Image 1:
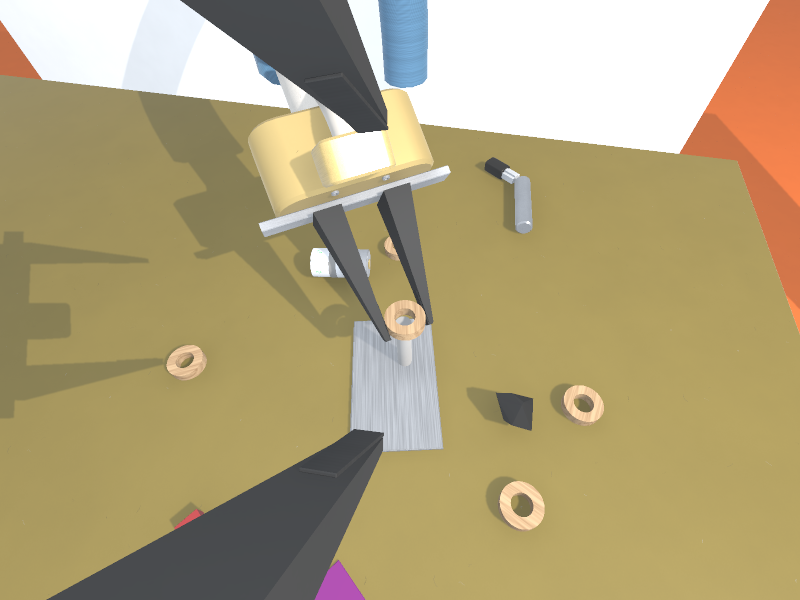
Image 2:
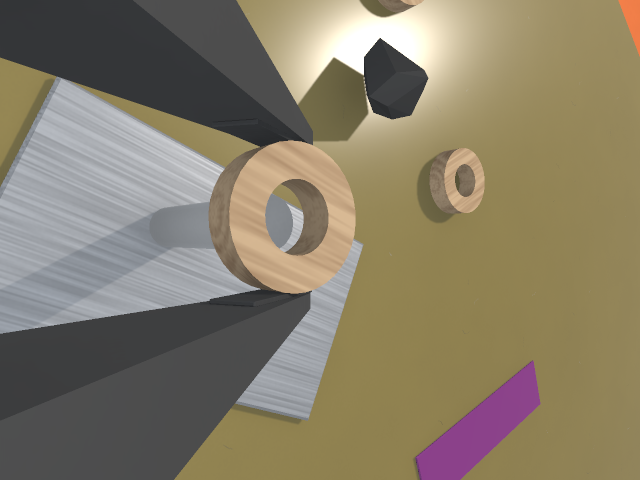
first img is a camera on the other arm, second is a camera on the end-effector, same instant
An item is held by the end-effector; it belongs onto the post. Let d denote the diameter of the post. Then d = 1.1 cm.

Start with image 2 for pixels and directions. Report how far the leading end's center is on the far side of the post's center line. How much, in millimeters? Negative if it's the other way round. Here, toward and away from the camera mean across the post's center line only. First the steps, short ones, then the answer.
Image 2: leading end at [274, 218], post at [269, 222]
Image 1: leading end at [405, 323], post at [403, 322]
Let g be the gap along the axis, d the offset away from image 2's camera, and s the offset downward in image 2
s ≈ -0.7 mm
In image 2 it looks 1.0 mm out along the axis: 0.52 g + 0.86 d + 0.01 s = 1.0
In image 1 it looks -0.4 mm out along the axis: 0.55 g - 0.74 d - 0.38 s = -0.4
Solving: g = 0.2 mm, d = 1.0 mm
=> 1.0
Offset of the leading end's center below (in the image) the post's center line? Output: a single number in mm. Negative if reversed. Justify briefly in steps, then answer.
Leading end at [274, 218], post at [269, 222]
Gap along the axis ≈ 0.2 mm
Pushed straight on, it lands at [273, 218]
Its miss has a component of 3.7 px toward the top of the picture
Scale that way ≈ 5.21 px/mm
Offset = 3.7 / 5.21 = 0.7 mm
=> -0.7
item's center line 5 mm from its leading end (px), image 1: [404, 319]
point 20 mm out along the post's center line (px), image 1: [402, 305]
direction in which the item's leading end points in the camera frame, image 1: [0.02, 0.59, 0.81]
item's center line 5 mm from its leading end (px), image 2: [288, 217]
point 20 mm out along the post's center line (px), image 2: [333, 219]
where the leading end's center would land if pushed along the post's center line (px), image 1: [405, 323]
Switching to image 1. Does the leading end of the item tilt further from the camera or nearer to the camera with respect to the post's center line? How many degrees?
0°
